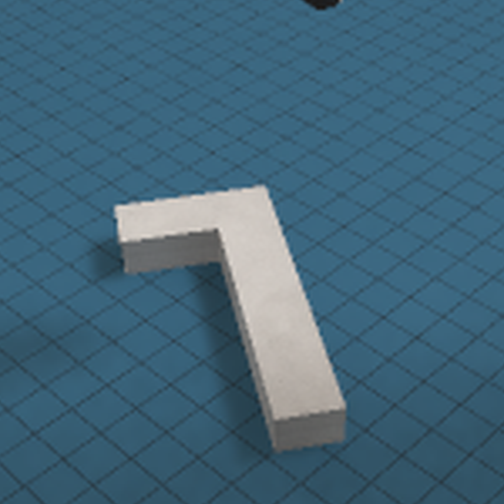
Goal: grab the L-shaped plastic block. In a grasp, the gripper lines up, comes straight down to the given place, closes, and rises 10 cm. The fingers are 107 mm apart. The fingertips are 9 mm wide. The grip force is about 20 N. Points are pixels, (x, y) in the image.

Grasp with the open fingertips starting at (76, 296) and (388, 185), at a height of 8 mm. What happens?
It's held firmly, and lifts cleanly.
